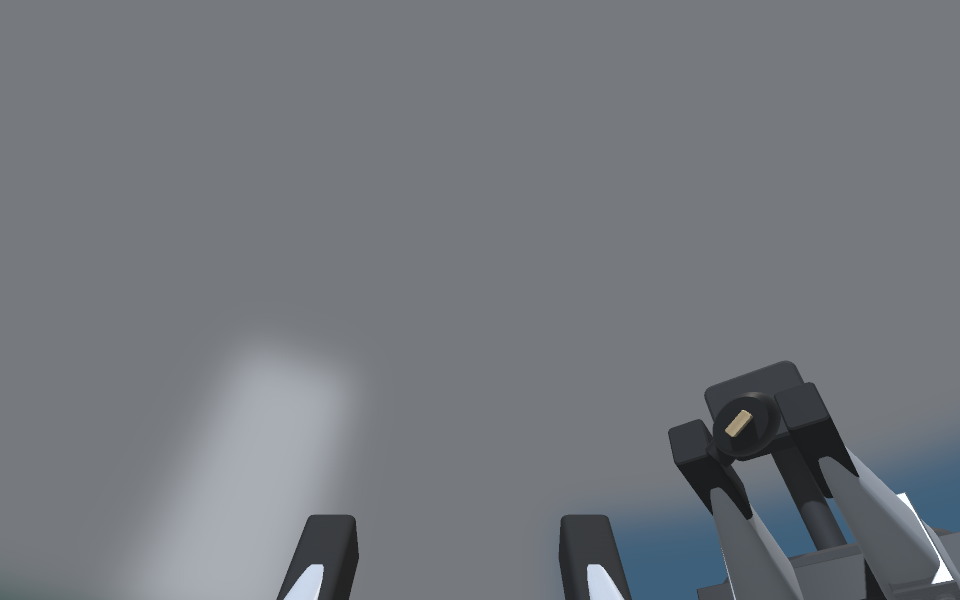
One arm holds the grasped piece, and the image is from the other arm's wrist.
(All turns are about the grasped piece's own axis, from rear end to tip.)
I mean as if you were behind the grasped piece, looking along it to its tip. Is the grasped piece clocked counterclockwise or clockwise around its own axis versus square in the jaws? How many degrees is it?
clockwise, 30°
